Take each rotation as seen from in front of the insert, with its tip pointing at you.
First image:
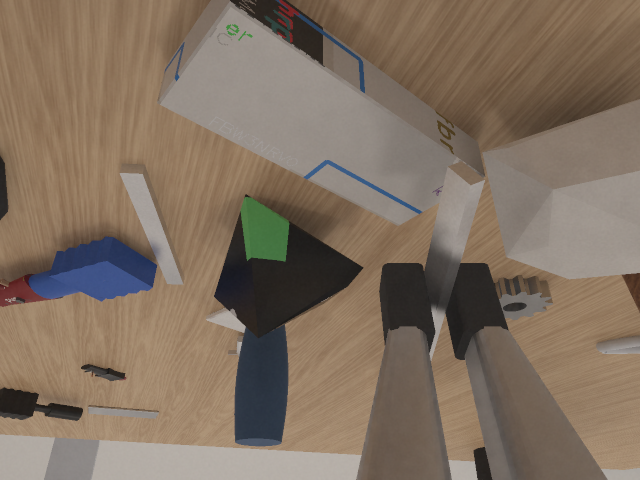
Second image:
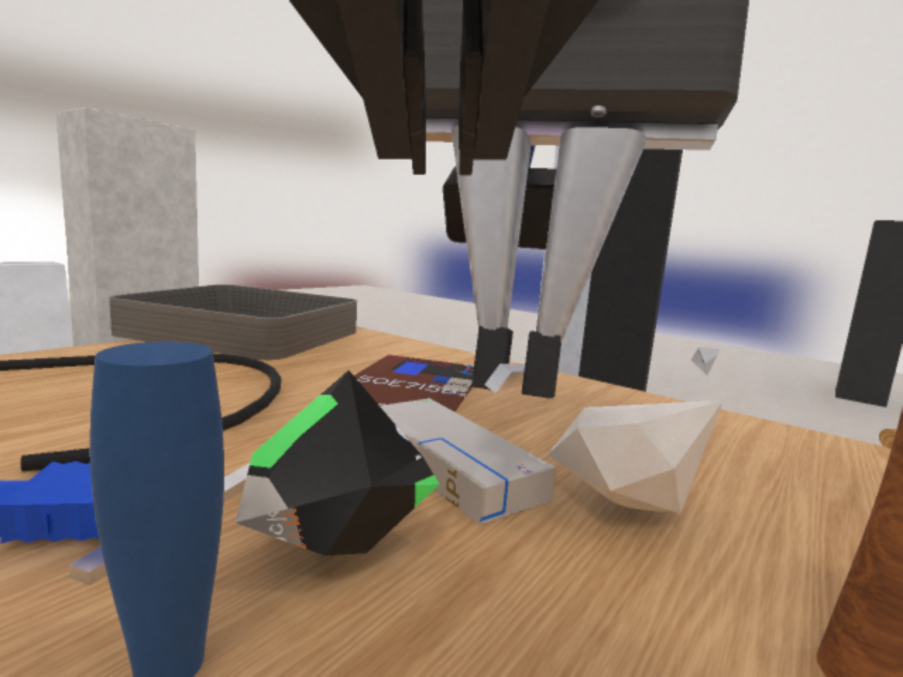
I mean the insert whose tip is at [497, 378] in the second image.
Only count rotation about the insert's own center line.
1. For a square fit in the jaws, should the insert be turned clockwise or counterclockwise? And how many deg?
counterclockwise, 29 deg
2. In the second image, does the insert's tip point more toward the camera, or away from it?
toward
